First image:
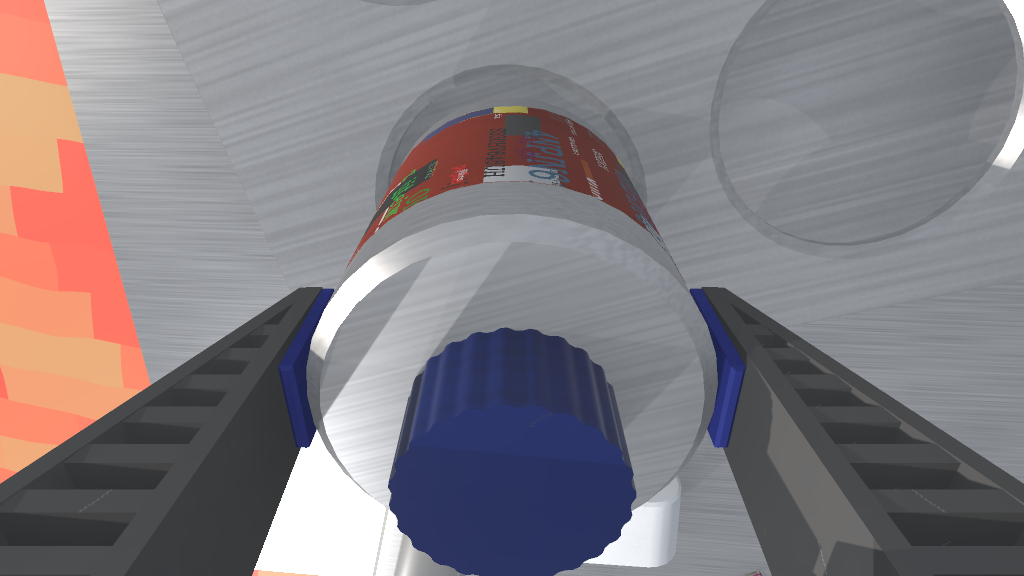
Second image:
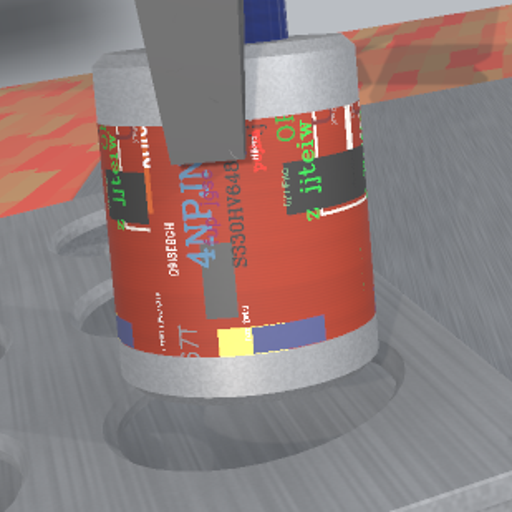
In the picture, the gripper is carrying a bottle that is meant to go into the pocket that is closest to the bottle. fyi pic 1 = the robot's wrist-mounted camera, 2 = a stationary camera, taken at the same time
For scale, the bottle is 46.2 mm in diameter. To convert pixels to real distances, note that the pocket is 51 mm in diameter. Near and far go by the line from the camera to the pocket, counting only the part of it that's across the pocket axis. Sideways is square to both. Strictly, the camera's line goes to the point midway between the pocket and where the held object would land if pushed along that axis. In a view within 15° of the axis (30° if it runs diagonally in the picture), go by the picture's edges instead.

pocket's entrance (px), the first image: [507, 209]
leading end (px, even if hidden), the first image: [512, 217]
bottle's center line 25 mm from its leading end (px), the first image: [512, 277]
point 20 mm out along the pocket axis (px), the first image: [493, 240]
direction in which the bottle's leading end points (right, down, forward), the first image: [0.00, -0.48, 0.88]
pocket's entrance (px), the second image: [254, 392]
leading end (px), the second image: [251, 366]
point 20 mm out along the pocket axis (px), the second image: [231, 288]
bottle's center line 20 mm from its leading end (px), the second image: [241, 256]
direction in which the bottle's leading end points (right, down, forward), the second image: [0.08, 0.99, 0.09]
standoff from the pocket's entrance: 4.5 mm
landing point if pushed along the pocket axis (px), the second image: [256, 389]
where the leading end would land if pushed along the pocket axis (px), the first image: [514, 211]

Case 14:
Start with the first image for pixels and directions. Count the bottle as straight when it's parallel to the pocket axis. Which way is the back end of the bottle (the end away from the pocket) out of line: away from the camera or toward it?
Away from the camera

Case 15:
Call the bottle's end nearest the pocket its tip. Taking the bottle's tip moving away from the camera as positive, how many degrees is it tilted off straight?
-3°

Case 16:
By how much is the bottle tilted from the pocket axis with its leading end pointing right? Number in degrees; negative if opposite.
-8

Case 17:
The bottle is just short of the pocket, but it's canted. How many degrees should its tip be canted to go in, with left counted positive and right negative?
-8°
